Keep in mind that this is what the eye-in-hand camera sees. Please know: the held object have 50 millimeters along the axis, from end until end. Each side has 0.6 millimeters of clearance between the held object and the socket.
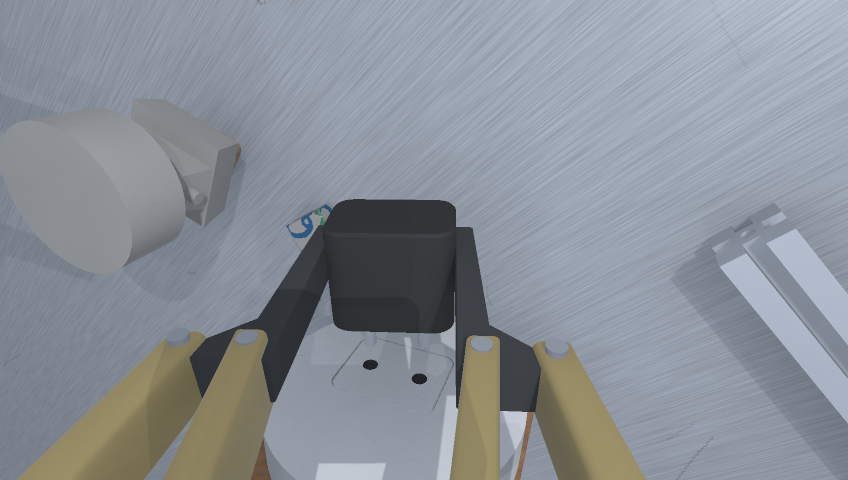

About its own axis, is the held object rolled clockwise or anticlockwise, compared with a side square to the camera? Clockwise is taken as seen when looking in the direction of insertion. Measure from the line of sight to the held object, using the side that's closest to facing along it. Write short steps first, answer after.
Across its tip, its midline runs from [364, 343] to [430, 345]
Square to the camera, that would run from [364, 346] to [430, 342]
So it's rolled about 8° clockwise
=> Clockwise
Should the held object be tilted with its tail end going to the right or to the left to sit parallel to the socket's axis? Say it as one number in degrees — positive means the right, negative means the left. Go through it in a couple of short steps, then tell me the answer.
Tip at [397, 344]
30 mm back along its center line: [394, 271]
If it were straight, that would be at [398, 270]
The difference has a component of 4.5 px to the left
At about 3.1 px/mm, that's 4.5 / 3.1 = 1.5 mm
Its tail end leans asin(1.5 / 30) = 3° that way, so its tip points to the right
=> 3
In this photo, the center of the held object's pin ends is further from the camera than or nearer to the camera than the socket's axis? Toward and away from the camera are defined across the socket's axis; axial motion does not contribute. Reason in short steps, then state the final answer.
Tip at [397, 344], socket at [394, 371]
Gap along the axis ≈ 10.6 mm
Pushed straight in, it lands at [397, 367]
Its miss has a component of 3.8 px further from the camera
Scale that way ≈ 1.92 px/mm
Offset = 3.8 / 1.92 = 2.0 mm
=> Further
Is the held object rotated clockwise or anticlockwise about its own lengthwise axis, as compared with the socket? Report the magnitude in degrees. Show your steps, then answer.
Across its tip, its midline runs from [364, 343] to [430, 345]
Matched to the socket, that would run from [367, 337] to [428, 351]
So it's rolled about 17° anticlockwise
=> Anticlockwise, 17°
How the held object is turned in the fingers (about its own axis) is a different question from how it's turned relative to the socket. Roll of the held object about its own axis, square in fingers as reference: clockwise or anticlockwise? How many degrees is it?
0°
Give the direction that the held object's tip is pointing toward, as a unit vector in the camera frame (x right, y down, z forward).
[0.02, 0.89, 0.46]
